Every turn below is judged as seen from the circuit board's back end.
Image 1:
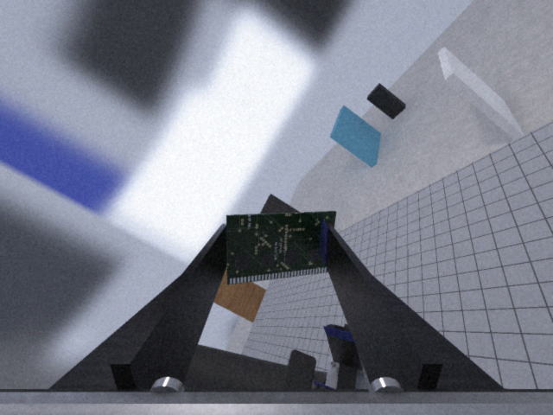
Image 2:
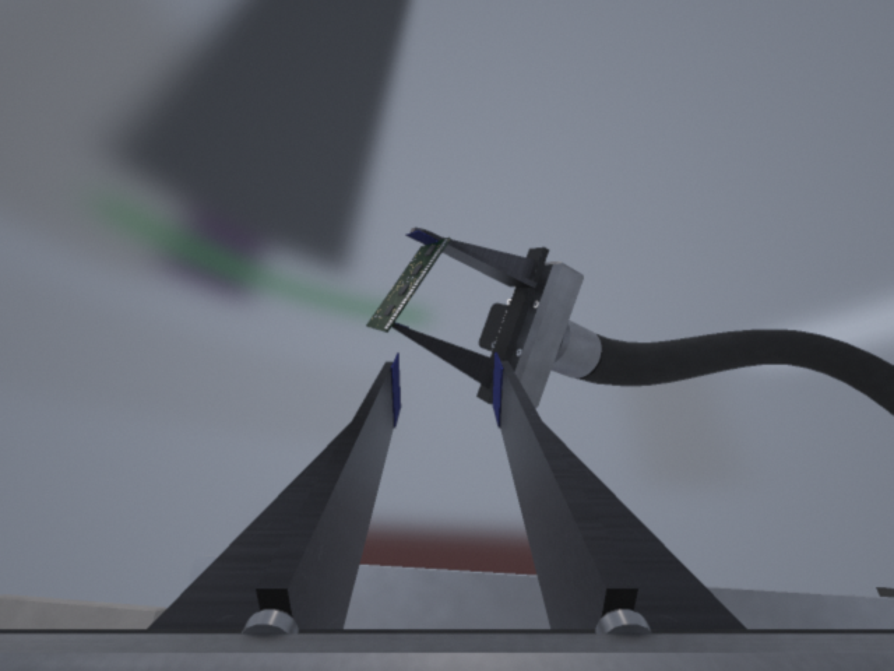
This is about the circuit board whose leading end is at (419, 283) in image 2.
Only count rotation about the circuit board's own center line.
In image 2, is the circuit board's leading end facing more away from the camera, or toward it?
Toward
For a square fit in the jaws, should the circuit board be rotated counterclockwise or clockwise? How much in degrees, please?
16° clockwise
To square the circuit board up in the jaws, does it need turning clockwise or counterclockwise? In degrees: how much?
16° clockwise
